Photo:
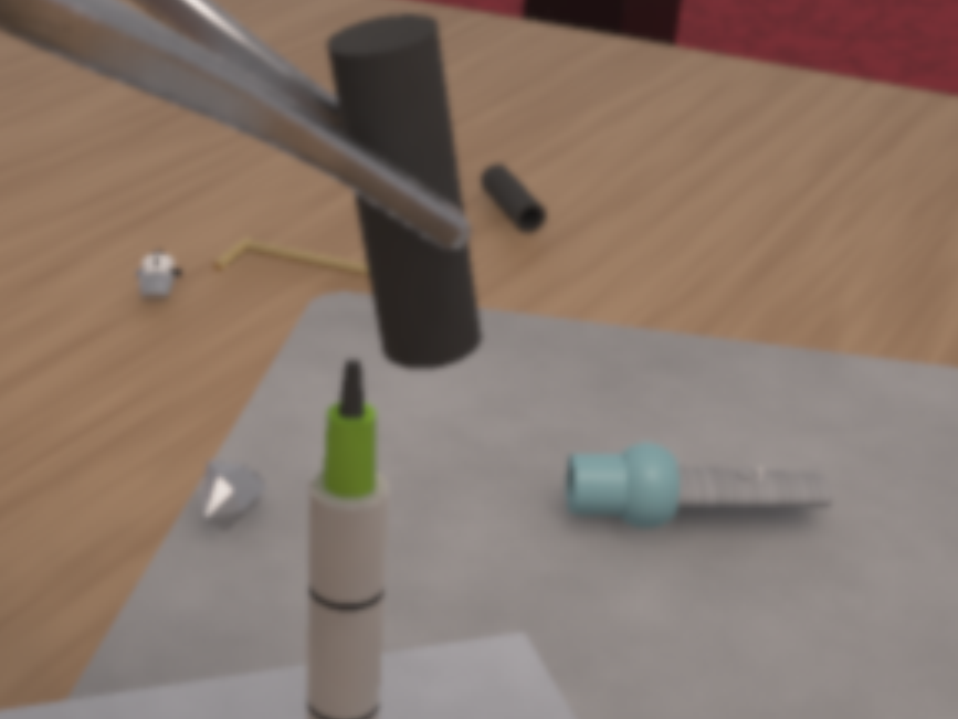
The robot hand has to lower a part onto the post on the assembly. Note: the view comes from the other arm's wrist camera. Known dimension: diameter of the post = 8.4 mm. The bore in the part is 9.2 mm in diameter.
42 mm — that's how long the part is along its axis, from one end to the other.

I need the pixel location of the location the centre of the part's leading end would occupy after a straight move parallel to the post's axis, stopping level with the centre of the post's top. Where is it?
(426, 443)
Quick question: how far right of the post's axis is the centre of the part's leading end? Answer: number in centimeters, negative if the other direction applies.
1.1
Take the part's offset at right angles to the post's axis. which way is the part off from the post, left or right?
right
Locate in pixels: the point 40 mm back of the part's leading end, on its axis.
(384, 46)
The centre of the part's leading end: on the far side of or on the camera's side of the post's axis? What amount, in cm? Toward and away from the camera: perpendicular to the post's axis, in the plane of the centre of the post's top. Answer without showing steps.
Camera's side, 2.2 cm
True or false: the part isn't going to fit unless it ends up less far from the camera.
False
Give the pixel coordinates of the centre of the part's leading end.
(432, 344)
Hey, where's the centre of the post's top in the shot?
(353, 362)
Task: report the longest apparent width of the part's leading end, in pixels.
100 px
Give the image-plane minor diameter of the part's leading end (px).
49 px
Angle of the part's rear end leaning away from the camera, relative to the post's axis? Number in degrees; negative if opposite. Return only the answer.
-2
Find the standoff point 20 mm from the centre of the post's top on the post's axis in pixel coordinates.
(357, 237)
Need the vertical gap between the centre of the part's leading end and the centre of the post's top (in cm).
1.5 cm
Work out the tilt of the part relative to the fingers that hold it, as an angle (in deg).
43 degrees
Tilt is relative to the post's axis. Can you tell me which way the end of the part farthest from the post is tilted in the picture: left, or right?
Left
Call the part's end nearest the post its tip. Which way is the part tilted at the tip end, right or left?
Right
